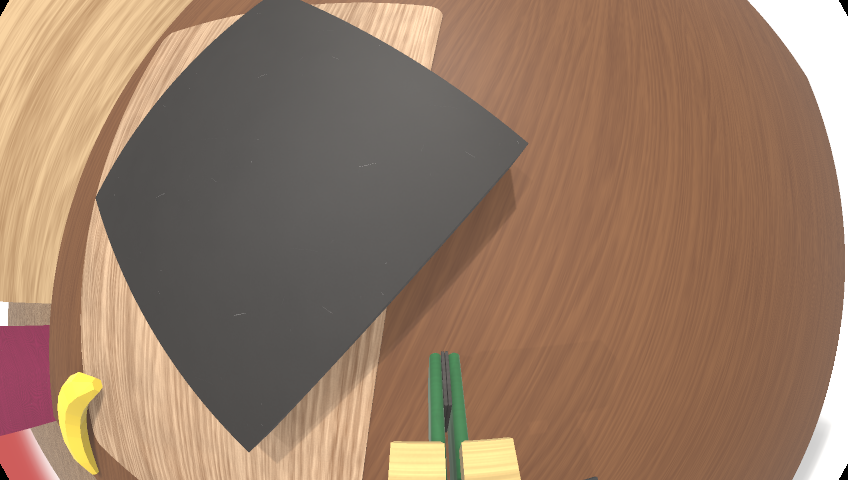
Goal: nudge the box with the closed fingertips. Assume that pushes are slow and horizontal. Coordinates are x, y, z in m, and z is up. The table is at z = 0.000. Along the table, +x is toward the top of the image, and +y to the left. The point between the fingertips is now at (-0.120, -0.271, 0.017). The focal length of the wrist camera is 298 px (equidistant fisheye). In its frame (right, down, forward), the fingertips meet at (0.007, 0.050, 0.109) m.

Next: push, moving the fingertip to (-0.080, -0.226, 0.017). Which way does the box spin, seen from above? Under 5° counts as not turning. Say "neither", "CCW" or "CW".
neither

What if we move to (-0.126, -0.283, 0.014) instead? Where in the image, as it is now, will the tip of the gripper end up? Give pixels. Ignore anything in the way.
(472, 380)

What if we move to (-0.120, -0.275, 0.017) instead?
(454, 368)
